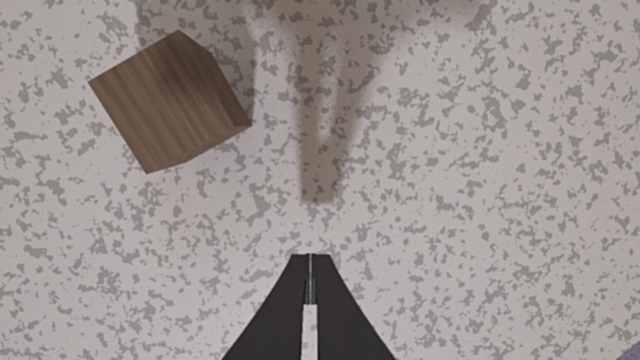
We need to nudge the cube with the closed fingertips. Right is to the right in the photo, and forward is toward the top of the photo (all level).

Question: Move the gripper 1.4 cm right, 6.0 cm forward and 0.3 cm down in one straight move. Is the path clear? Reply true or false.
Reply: true
